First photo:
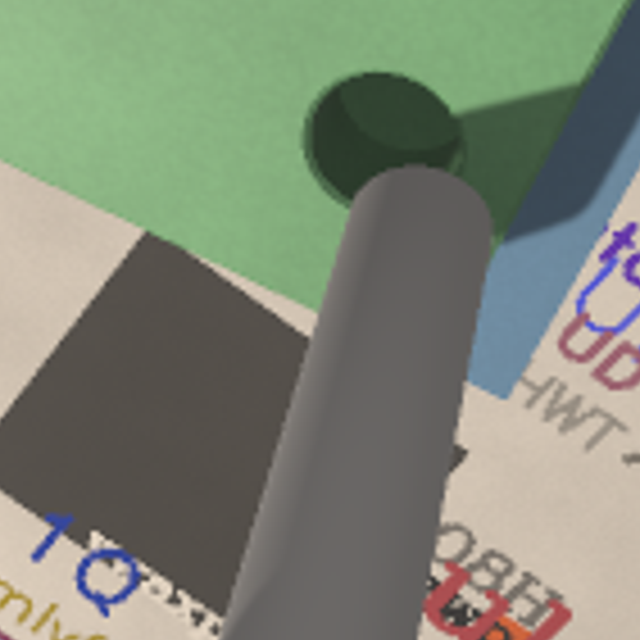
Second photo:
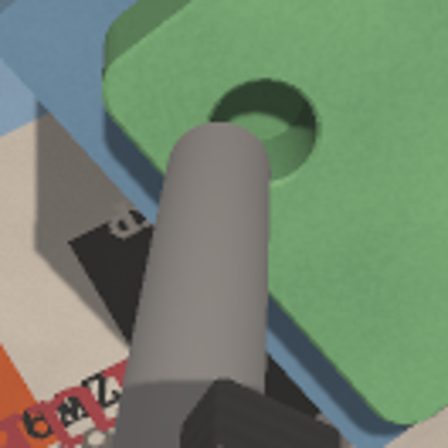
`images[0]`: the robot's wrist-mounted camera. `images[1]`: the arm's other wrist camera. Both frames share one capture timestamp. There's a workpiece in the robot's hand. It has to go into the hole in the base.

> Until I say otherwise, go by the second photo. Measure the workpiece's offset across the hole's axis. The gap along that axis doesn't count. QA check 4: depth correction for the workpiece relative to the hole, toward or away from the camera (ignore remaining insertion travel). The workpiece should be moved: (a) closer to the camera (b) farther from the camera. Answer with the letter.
a
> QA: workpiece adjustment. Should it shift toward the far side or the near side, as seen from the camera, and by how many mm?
Near side, 1 mm
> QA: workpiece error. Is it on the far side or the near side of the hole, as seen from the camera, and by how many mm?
Far side, 1 mm
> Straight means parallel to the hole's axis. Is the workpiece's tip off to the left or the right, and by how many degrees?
The right, 6°
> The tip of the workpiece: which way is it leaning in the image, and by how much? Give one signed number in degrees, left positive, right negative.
-6°
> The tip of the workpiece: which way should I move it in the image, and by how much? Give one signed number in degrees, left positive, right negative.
6°
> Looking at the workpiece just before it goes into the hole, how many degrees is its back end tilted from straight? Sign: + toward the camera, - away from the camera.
+3°
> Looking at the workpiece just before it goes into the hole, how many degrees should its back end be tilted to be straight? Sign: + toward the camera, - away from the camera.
-3°
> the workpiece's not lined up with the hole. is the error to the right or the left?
to the left
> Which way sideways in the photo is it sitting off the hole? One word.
left
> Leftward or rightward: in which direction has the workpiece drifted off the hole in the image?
Leftward
